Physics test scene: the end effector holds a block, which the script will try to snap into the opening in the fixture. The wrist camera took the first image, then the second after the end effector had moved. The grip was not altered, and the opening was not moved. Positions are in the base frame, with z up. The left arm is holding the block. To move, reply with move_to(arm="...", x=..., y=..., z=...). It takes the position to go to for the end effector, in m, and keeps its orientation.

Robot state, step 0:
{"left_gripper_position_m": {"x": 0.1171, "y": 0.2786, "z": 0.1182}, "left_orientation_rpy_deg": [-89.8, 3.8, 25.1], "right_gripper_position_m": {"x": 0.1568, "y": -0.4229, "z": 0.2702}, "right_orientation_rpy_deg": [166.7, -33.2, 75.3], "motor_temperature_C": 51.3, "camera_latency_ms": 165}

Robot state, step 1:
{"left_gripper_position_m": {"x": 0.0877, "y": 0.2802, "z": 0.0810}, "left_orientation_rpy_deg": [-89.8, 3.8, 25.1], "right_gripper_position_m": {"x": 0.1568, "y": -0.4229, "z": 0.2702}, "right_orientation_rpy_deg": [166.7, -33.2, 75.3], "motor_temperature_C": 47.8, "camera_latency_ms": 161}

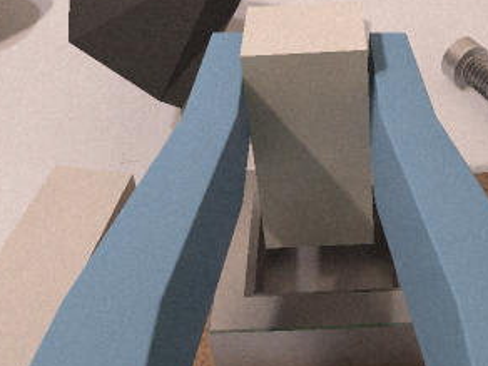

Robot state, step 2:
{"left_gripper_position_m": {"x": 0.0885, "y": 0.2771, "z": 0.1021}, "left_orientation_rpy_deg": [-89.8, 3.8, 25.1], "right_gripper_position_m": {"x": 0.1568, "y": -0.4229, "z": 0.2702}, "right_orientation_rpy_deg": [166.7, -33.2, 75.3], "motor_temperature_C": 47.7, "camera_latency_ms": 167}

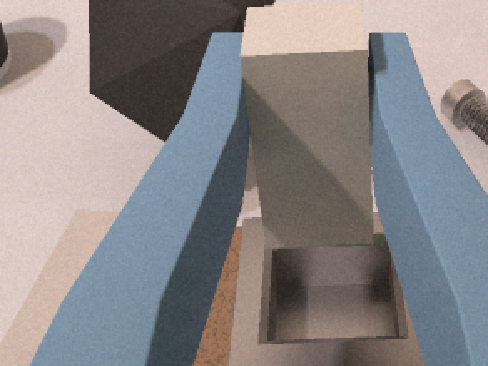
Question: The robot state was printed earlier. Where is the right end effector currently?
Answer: {"x": 0.1568, "y": -0.4229, "z": 0.2702}

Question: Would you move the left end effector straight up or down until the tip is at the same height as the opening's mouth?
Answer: move_to(arm="left", x=0.0885, y=0.2771, z=0.0786)

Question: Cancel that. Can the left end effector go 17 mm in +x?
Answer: move_to(arm="left", x=0.1055, y=0.2771, z=0.1021)
